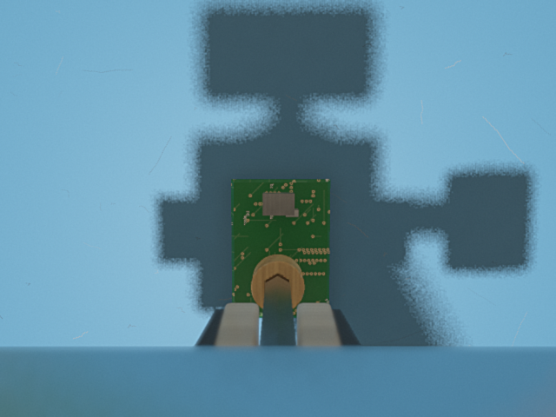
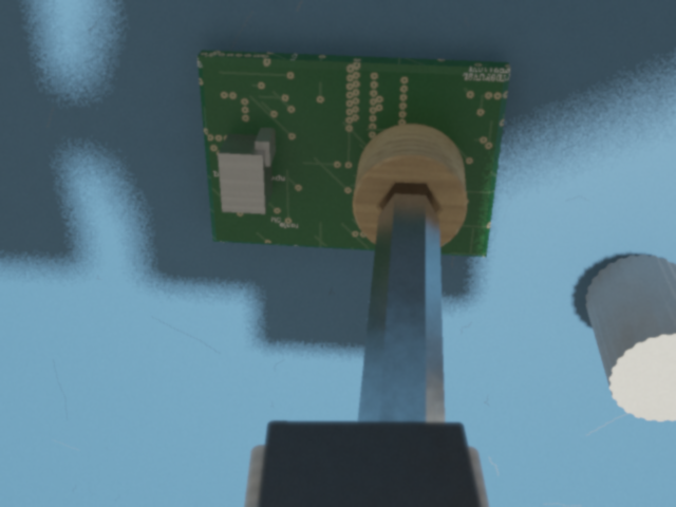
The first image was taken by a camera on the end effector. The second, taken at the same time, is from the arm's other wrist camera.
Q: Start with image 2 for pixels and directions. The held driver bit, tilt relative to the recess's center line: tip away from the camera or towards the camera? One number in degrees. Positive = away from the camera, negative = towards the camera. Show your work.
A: If it were straight, the held driver bit would be seen about 29° from end-on
It's seen about 29° from end-on
Its tail end leans 29 - 29 = 0°
=> 0
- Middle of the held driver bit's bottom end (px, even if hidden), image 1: (277, 289)
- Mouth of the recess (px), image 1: (277, 287)
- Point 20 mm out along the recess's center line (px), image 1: (277, 304)
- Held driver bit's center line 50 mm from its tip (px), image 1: (277, 342)
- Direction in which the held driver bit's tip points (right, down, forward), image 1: [0.00, -0.10, 0.99]
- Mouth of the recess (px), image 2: (409, 207)
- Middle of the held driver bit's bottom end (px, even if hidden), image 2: (408, 216)
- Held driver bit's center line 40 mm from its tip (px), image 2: (402, 382)
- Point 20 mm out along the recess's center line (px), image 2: (406, 275)
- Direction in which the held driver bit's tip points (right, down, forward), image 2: [0.09, -0.53, 0.85]
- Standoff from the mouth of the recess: 2.8 mm
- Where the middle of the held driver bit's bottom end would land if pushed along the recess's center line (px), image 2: (409, 207)
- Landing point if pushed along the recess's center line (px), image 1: (277, 287)
